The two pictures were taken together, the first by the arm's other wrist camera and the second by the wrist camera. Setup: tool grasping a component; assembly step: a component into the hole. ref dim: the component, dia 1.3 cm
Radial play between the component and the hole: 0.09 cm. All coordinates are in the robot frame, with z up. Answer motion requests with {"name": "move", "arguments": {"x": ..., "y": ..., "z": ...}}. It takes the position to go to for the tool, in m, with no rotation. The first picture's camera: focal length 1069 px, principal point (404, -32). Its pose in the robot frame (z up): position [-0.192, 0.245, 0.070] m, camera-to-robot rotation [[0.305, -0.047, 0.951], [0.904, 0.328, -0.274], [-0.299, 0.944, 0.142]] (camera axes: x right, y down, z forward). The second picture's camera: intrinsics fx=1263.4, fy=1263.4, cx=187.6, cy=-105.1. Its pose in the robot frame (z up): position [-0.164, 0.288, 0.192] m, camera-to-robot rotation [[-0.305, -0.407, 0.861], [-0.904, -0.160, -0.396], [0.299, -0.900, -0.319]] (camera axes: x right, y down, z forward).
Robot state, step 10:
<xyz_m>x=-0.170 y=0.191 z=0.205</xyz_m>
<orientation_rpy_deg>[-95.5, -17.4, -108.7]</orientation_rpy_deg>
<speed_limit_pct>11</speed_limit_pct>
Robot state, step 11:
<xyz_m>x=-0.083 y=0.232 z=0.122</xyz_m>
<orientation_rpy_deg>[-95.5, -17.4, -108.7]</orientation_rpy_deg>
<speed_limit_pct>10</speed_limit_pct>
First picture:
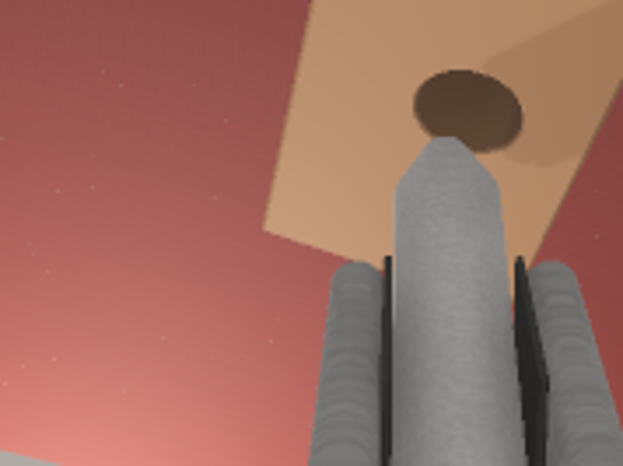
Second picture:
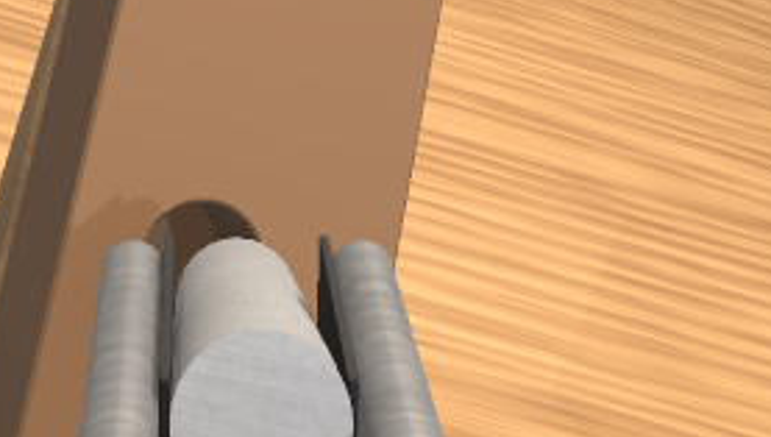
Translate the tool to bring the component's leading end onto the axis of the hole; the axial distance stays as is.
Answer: {"name": "move", "arguments": {"x": -0.082, "y": 0.234, "z": 0.123}}
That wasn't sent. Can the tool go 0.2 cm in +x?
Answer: {"name": "move", "arguments": {"x": -0.081, "y": 0.232, "z": 0.122}}
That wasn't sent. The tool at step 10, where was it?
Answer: x=-0.170 y=0.191 z=0.205
